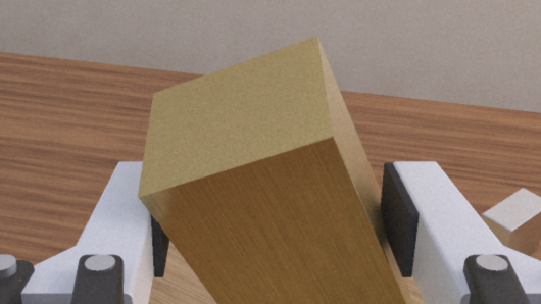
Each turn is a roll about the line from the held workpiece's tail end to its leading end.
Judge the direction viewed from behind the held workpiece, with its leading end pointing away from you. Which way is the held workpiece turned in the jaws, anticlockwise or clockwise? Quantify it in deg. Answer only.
23 deg anticlockwise

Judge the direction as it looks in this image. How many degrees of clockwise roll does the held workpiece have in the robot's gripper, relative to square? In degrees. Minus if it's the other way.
-23

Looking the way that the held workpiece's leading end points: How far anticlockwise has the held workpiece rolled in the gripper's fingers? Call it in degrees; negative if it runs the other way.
23

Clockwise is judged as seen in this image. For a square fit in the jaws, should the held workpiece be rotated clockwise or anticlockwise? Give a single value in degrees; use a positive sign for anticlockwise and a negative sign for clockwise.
-23
